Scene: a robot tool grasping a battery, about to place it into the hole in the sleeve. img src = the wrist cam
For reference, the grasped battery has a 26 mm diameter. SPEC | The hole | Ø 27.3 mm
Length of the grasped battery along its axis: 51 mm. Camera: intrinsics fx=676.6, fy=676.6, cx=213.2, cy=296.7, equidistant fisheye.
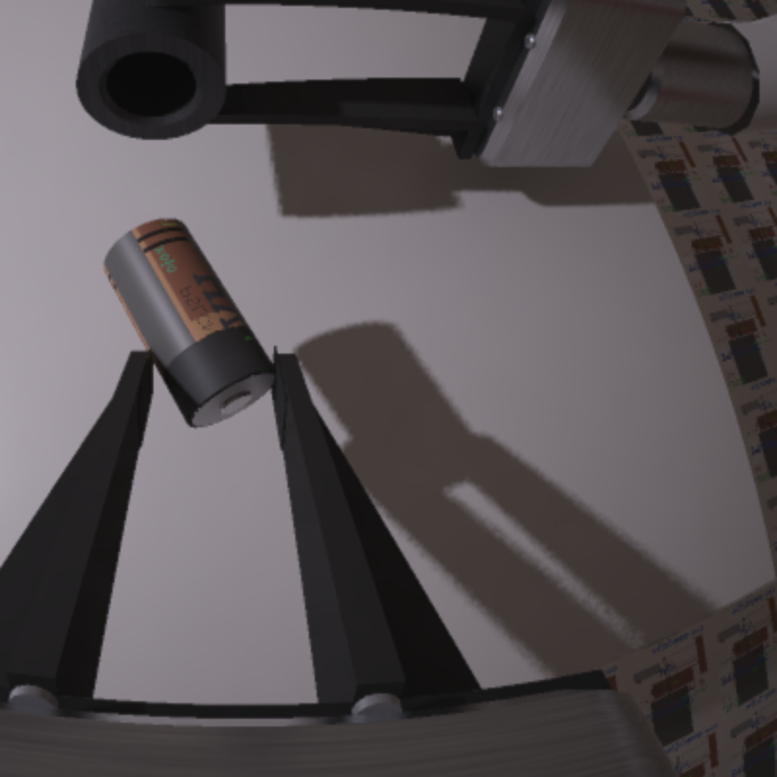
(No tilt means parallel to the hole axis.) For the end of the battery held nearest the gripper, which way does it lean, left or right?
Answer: right

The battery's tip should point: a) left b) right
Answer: b

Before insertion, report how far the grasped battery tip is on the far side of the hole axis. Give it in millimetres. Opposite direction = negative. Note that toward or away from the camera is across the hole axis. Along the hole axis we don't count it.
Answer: 16.3

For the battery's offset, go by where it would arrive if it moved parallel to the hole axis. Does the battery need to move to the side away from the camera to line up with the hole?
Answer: No

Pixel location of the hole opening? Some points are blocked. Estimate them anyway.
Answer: (150, 90)

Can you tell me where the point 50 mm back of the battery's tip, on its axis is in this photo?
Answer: (234, 400)

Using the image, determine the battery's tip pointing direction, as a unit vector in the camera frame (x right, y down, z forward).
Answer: [-0.48, -0.78, 0.41]

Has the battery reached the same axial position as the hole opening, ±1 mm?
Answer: no

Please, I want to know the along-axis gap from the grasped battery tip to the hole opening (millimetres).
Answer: 45.9 mm

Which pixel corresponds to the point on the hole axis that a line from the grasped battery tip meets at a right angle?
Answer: (140, 215)

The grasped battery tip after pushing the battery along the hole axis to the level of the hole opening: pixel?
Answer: (154, 127)
